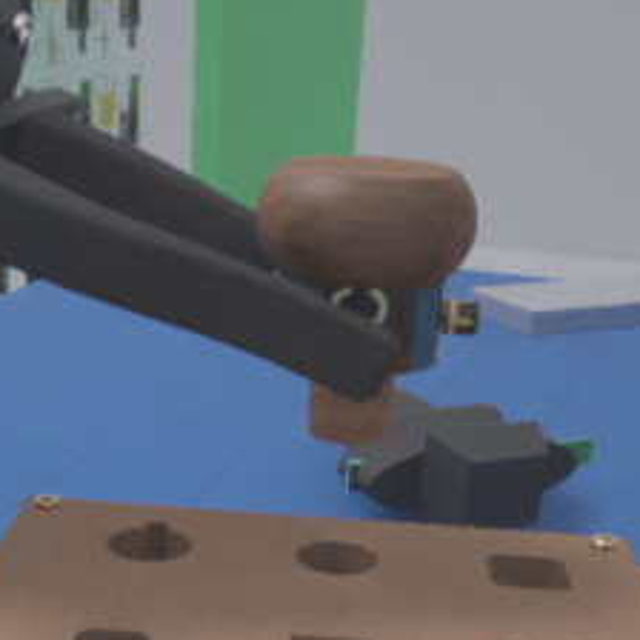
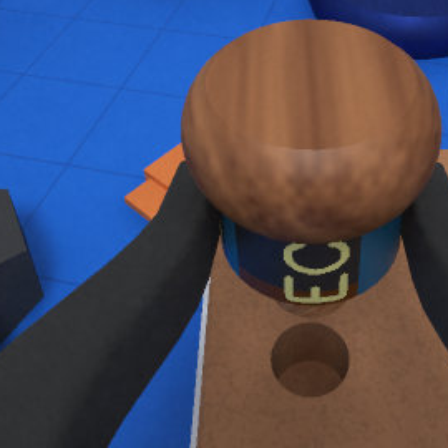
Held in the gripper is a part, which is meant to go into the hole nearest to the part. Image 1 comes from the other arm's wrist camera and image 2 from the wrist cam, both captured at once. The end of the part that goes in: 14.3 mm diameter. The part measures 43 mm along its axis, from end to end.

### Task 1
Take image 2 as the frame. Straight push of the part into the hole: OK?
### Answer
Yes. It's lined up and straight, so guide it straight in.
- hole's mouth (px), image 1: x=336, y=557
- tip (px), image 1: x=347, y=432
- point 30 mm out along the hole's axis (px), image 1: x=350, y=395
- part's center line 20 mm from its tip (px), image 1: x=357, y=316
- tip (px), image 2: x=310, y=281
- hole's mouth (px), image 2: x=310, y=358
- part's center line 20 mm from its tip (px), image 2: x=310, y=199
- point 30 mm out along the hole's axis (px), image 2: x=310, y=256
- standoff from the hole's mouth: 23.4 mm
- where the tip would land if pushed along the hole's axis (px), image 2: x=310, y=358
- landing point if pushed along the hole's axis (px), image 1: x=336, y=557
